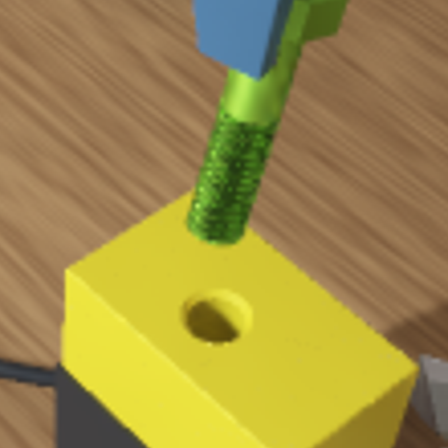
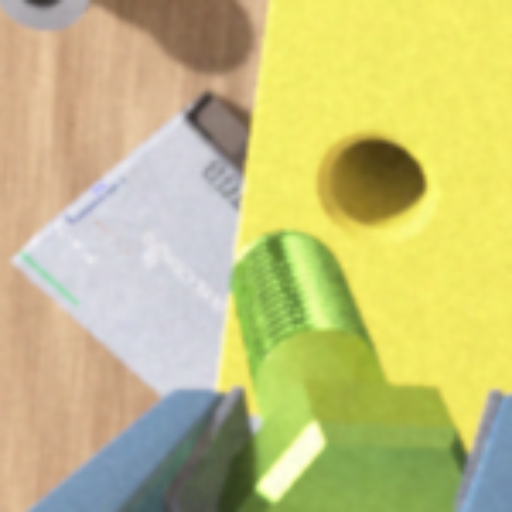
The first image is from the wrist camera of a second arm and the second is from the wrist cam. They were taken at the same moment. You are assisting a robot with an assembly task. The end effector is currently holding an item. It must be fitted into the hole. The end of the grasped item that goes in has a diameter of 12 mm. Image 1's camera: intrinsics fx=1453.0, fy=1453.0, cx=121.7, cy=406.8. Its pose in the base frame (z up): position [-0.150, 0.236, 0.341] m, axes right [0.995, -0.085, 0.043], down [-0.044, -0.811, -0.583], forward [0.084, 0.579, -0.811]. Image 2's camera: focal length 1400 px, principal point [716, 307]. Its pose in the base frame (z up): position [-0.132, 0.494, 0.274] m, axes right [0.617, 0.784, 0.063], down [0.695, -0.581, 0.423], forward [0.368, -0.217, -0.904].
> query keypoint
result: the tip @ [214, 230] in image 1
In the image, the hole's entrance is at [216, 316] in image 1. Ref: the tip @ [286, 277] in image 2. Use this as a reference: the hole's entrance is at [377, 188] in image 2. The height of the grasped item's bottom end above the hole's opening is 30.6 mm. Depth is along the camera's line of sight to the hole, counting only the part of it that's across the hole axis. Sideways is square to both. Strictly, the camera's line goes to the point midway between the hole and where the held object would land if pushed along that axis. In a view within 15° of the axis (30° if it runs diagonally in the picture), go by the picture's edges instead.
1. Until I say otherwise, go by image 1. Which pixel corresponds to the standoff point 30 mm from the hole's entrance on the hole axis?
[231, 219]
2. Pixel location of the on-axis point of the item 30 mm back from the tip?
[255, 93]
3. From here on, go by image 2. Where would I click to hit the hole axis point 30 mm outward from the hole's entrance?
[334, 283]
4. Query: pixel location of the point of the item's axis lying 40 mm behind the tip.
[342, 453]
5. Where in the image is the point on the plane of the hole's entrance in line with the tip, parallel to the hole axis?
[337, 181]
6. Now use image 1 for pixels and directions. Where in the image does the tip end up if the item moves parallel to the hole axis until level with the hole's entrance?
[200, 328]
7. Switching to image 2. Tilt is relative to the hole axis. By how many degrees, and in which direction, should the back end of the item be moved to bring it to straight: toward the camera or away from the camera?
10°, away from the camera
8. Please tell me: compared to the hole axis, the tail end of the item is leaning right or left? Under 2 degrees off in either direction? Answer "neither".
right
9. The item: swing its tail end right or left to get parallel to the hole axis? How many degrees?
left, 16 degrees
